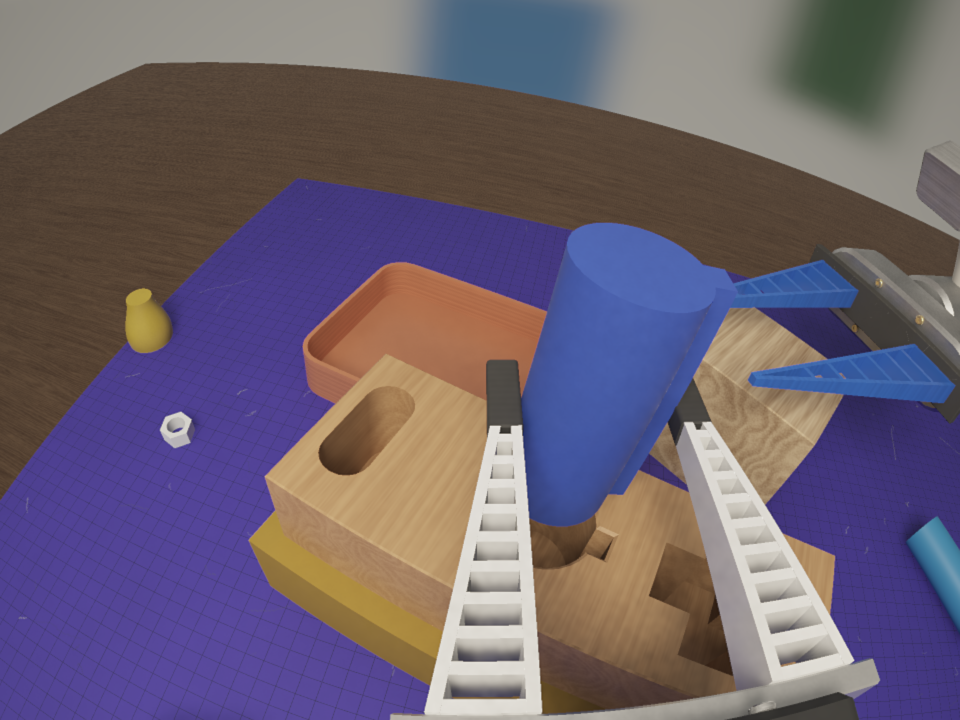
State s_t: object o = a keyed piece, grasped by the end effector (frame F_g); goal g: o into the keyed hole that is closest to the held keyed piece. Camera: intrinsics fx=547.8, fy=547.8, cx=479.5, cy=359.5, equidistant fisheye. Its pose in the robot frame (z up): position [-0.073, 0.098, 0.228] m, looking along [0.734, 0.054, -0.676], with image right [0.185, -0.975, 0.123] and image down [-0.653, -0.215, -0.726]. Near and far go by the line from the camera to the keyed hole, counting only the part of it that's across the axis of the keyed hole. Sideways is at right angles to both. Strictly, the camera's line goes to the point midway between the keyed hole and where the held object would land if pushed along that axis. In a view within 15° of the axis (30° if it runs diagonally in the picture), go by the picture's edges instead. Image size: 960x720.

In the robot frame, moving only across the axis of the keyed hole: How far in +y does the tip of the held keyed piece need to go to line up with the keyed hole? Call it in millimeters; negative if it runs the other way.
1.2

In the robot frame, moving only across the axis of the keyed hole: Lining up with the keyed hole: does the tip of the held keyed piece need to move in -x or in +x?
-x

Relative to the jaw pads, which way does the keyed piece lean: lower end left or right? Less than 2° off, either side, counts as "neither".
Left

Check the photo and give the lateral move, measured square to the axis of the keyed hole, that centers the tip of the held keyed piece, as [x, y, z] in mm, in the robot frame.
[-11.7, 1.2, 0.0]

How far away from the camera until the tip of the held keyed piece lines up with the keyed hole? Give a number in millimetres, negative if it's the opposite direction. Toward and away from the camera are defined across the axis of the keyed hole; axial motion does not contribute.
-11.6

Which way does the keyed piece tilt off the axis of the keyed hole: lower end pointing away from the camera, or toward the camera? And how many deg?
Toward, 1°

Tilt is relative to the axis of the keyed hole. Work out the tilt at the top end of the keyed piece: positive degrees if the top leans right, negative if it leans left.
+2°

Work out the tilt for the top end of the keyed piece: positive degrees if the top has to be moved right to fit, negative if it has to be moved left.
-2°

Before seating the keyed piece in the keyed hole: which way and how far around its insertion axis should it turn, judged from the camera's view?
clockwise 27°

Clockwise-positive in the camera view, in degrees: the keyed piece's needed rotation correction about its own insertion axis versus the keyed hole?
27°

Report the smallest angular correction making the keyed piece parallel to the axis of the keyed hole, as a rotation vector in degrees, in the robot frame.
[-2, -1, 0]

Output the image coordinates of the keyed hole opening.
x=542, y=515

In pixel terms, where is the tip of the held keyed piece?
x=553, y=479

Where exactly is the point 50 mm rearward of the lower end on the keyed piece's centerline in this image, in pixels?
x=602, y=365

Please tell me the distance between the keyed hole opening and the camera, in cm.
17.3 cm

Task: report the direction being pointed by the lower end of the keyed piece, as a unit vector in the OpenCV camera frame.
[-0.16, 0.73, 0.67]

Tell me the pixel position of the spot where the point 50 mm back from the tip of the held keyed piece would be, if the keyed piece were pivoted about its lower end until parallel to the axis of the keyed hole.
x=596, y=365

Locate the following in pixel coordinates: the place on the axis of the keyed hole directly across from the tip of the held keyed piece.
x=545, y=508

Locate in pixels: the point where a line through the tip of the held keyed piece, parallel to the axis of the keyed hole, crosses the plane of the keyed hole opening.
x=550, y=486

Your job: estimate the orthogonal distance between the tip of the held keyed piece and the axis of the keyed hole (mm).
11.7 mm
